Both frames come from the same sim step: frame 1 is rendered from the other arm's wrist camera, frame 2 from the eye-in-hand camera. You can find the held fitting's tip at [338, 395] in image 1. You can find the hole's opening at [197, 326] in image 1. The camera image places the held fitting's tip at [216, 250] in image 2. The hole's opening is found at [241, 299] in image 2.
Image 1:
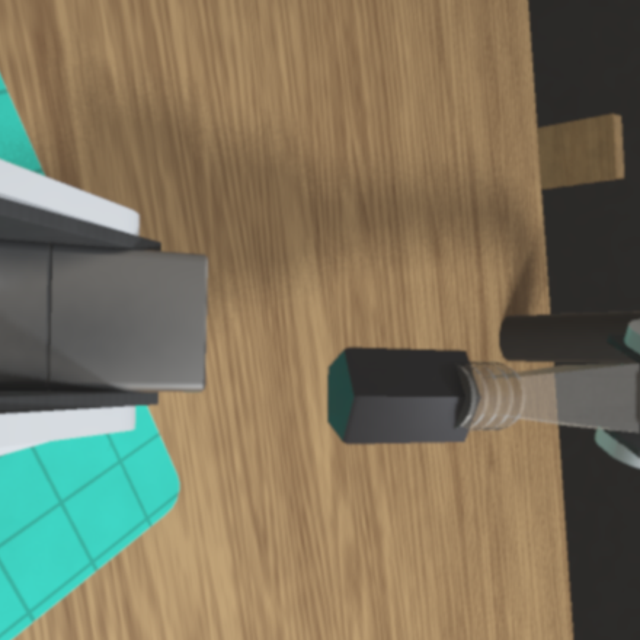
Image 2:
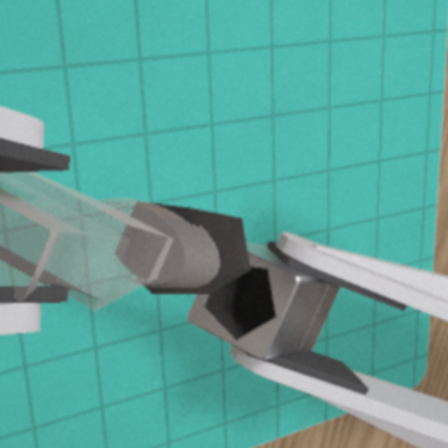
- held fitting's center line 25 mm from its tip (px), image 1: [469, 395]
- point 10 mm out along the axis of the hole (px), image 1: [259, 328]
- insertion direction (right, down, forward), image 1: [-0.93, -0.02, -0.37]
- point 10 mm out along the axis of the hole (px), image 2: [221, 299]
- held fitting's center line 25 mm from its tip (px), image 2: [151, 243]
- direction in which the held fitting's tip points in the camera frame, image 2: [0.30, 0.02, 0.95]
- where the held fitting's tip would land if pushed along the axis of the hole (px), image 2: [262, 255]
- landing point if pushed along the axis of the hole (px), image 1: [196, 394]
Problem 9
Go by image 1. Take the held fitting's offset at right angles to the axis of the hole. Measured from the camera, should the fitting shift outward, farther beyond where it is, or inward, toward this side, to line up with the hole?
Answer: Outward
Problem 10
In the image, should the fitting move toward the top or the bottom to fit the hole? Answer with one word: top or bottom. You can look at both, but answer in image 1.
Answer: top
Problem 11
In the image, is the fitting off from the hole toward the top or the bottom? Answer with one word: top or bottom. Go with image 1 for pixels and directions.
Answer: bottom
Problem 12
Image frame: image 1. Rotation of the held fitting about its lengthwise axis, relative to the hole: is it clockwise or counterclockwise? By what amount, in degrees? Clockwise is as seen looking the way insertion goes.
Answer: 0°
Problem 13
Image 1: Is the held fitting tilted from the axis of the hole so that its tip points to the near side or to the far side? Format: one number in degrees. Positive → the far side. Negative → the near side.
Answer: 0
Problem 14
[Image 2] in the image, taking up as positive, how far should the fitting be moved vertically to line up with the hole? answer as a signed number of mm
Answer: -9.8 mm
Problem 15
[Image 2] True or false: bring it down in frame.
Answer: True
